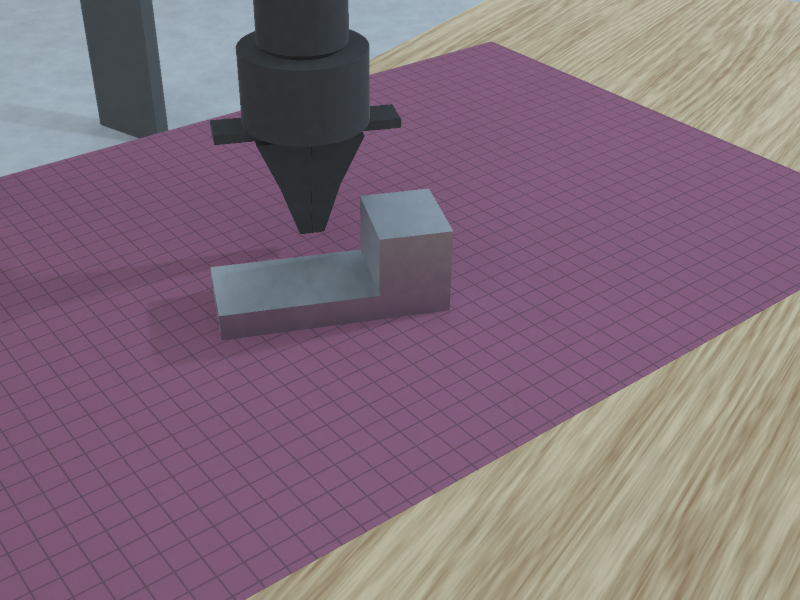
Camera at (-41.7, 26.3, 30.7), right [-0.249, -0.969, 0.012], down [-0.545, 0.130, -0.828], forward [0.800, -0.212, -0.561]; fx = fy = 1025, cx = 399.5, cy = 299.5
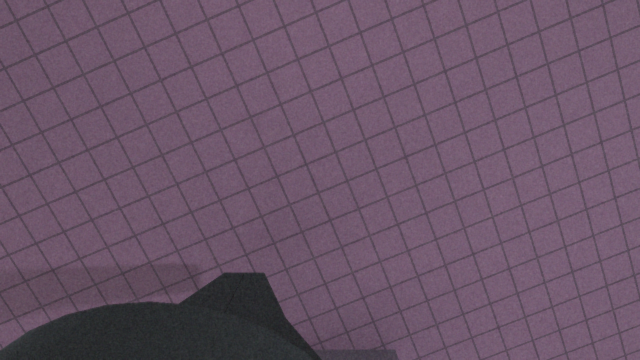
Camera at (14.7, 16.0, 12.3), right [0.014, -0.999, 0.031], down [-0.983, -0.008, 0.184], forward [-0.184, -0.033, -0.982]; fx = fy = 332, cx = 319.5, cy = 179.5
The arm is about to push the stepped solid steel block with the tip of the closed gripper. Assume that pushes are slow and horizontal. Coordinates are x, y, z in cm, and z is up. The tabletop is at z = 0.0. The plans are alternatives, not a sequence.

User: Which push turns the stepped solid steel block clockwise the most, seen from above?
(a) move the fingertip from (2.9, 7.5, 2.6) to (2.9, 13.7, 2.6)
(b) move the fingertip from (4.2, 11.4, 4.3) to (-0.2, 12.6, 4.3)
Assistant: (b)

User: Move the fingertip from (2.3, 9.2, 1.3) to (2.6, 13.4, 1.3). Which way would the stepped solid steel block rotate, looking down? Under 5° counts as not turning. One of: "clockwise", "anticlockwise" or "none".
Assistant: none

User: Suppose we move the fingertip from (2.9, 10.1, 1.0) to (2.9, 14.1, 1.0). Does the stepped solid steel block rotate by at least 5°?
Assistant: No.
